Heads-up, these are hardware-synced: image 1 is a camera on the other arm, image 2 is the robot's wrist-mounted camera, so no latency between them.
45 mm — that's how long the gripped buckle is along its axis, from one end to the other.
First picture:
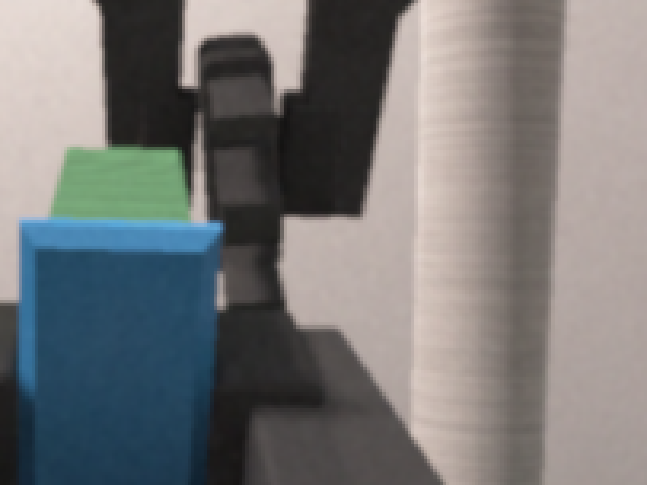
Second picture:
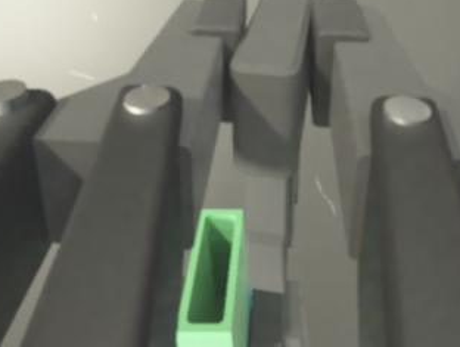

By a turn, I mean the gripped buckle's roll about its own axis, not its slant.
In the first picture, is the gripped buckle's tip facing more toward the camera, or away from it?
toward
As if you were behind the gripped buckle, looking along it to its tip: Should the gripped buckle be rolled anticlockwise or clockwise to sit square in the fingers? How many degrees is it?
7.2° anticlockwise
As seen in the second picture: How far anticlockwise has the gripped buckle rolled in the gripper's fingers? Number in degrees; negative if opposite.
-7.2
